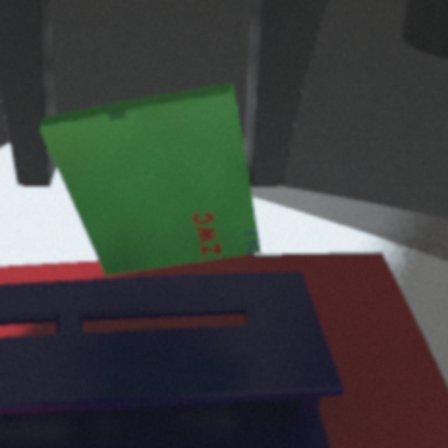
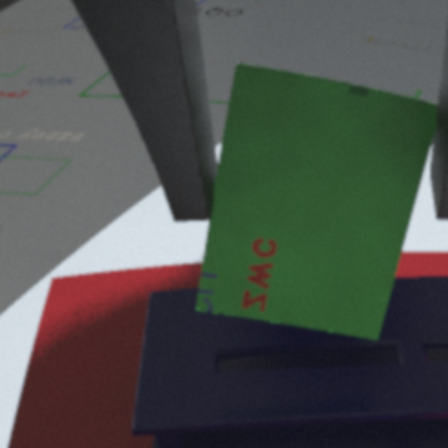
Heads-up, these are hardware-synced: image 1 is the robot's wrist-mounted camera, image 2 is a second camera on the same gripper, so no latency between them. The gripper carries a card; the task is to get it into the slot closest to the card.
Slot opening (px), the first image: [165, 317]
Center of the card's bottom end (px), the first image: [182, 259]
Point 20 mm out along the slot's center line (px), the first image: [166, 207]
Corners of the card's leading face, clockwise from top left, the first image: [105, 265], [259, 242], [261, 253], [105, 276]
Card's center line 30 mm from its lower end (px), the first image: [138, 115]
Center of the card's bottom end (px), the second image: [287, 321]
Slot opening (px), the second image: [308, 355]
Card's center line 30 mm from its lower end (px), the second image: [336, 97]
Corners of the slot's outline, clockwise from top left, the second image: [218, 351], [396, 341], [399, 360], [217, 370]
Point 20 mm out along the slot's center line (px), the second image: [305, 241]
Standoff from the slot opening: 9 mm
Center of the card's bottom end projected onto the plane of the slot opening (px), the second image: [290, 369]
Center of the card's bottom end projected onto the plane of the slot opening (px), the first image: [180, 306]
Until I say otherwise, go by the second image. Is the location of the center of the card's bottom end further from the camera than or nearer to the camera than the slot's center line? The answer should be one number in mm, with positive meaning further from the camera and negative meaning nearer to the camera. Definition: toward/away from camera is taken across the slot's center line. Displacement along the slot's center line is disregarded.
-3
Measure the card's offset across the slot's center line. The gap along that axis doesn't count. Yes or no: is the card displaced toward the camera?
Yes
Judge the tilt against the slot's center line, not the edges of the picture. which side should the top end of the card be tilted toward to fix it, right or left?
left
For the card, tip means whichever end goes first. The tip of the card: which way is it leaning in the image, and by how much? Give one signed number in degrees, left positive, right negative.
13°
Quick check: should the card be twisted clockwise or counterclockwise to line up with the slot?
counterclockwise
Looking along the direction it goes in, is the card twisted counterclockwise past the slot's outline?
No.
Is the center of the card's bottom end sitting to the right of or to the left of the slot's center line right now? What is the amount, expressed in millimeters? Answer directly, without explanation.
Left, 3 mm
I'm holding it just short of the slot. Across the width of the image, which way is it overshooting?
To the left.
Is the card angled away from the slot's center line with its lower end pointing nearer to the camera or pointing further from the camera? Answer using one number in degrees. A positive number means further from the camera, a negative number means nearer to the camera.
-17
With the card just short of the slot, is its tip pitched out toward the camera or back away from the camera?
Out toward the camera
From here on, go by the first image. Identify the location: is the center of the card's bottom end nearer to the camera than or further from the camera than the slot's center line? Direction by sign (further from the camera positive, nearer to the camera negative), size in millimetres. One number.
3
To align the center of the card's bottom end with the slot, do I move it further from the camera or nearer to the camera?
Nearer
